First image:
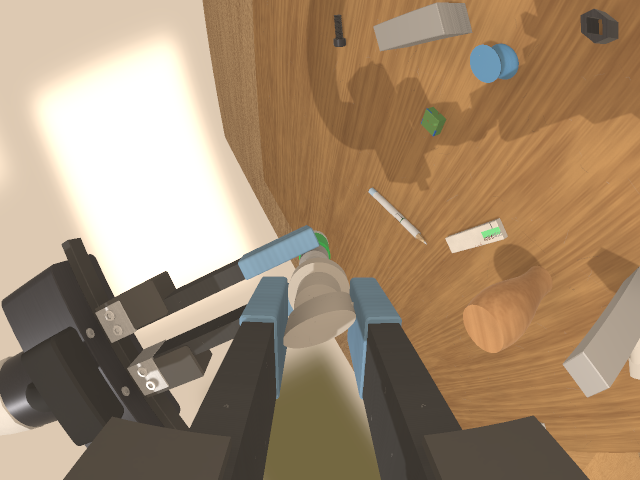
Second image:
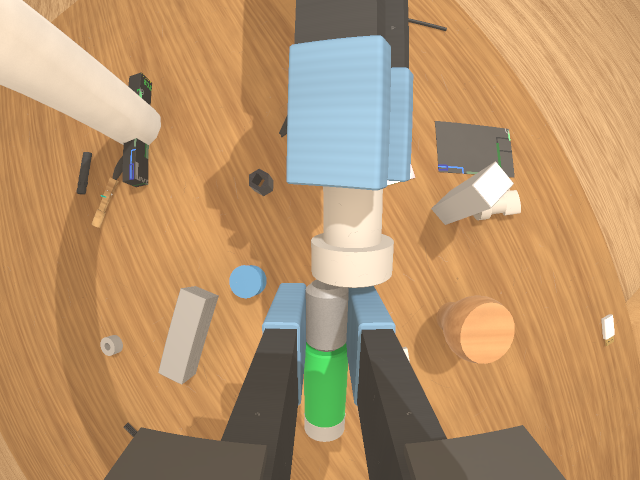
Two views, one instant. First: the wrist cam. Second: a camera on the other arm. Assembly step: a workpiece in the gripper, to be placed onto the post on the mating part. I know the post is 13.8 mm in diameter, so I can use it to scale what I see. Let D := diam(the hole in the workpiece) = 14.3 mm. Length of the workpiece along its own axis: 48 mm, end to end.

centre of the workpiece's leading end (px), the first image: (319, 286)
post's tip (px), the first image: (314, 266)
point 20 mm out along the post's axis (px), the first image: (314, 278)
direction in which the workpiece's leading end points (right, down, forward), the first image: [0.00, -0.13, 0.99]
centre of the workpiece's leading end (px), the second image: (351, 272)
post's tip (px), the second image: (327, 283)
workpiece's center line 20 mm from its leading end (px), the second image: (352, 208)
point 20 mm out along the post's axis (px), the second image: (328, 222)
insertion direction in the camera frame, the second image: [-0.01, 0.97, 0.26]
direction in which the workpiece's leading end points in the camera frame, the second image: [0.01, 0.96, 0.26]
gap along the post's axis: 4 mm
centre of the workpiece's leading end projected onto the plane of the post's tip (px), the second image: (351, 285)
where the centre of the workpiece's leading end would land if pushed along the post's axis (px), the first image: (319, 283)
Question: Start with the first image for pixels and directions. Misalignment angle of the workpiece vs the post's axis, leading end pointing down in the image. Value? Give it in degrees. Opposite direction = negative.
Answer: 1
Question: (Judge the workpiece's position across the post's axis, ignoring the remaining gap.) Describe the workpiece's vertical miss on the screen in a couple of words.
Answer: Too far down
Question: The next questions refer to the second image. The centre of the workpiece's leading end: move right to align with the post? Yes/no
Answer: no
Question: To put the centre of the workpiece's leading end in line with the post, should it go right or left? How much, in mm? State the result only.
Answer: left, 8 mm
